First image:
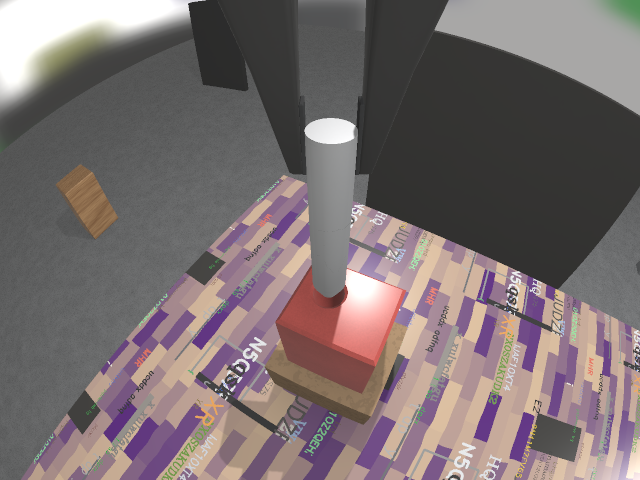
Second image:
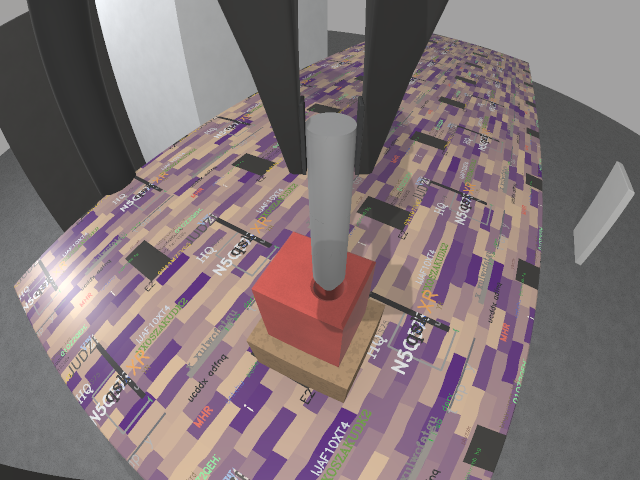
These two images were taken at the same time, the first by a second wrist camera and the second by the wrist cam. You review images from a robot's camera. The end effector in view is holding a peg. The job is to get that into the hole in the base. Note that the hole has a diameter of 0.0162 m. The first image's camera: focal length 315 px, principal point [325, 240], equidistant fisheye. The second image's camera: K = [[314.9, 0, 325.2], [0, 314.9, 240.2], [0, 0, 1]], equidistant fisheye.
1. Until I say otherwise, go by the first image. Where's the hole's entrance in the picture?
[328, 292]
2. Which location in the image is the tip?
[328, 291]
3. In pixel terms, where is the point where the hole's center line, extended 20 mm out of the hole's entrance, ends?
[329, 269]
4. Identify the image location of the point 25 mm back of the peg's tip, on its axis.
[329, 261]
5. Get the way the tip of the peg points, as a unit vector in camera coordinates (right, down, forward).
[0.00, 0.65, 0.76]
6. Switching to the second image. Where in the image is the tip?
[328, 284]
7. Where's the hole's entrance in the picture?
[328, 285]
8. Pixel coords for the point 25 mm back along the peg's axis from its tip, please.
[329, 254]
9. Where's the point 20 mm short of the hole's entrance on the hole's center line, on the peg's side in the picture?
[329, 262]
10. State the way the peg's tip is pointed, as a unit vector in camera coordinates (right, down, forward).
[0.00, 0.65, 0.76]
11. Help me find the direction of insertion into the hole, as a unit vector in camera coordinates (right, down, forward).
[0.00, 0.65, 0.76]
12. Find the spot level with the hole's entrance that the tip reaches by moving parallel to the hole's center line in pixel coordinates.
[328, 285]
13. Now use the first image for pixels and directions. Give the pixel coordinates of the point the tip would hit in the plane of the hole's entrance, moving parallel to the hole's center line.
[328, 292]
